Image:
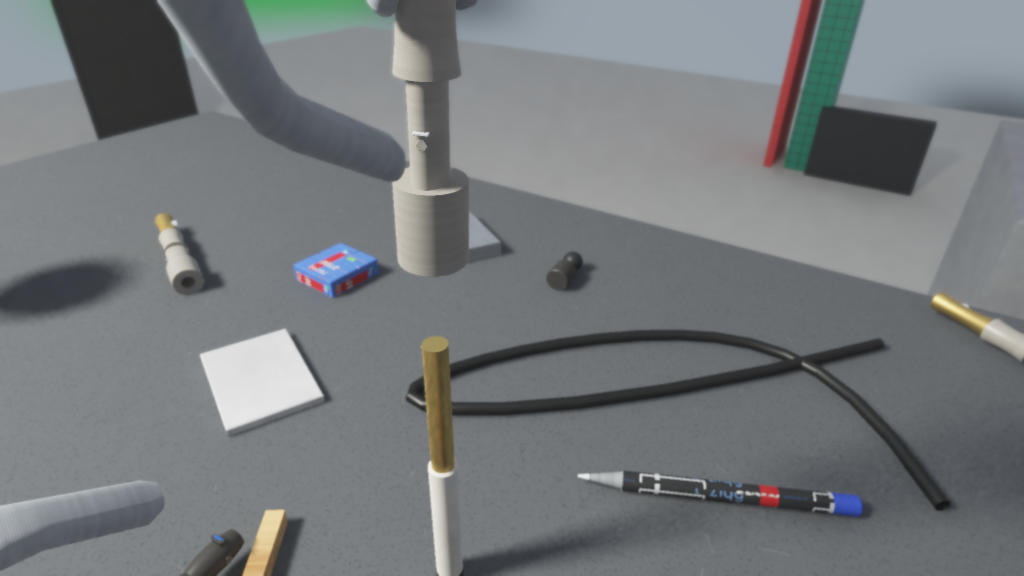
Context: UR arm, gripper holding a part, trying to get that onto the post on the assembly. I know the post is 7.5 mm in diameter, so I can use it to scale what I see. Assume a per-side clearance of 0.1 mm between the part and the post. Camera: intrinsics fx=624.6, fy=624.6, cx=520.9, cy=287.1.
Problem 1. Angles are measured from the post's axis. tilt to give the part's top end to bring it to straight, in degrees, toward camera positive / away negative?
-2°

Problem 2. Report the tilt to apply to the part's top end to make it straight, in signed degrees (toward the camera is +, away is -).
-2°

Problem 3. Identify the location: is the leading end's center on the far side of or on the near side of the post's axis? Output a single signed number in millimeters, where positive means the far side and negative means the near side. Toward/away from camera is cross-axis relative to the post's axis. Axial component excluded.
-2.0

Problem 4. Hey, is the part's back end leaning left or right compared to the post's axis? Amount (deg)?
1° right

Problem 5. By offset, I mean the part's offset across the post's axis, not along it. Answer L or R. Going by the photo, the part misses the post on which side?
R

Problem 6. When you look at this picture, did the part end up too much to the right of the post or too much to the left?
right

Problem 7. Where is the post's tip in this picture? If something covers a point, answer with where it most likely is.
(435,344)

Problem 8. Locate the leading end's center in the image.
(433,258)

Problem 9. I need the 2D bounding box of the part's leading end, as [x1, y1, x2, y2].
[398, 241, 468, 277]

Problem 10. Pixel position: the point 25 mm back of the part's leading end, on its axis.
(430,165)

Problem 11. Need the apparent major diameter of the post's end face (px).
27

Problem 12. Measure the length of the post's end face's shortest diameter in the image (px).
16

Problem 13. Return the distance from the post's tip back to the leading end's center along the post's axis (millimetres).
28.1

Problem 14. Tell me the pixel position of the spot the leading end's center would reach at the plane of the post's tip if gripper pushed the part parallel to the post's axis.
(439,348)

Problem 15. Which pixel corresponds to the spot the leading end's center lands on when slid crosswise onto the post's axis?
(429,255)

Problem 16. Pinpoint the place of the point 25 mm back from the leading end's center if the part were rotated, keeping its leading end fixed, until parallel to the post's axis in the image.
(427,164)

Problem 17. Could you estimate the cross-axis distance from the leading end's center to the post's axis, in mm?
2.3
